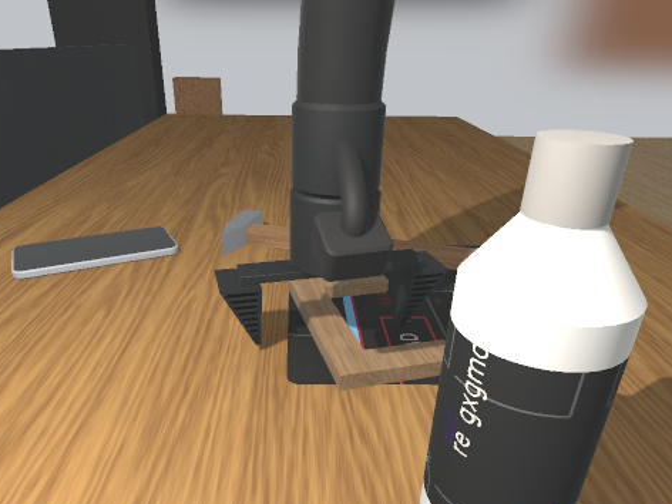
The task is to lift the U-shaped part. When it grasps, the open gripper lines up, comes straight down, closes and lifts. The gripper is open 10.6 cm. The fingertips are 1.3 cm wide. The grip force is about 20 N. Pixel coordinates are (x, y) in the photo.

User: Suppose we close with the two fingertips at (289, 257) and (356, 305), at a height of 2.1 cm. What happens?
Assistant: The fingers miss it, and close on air.
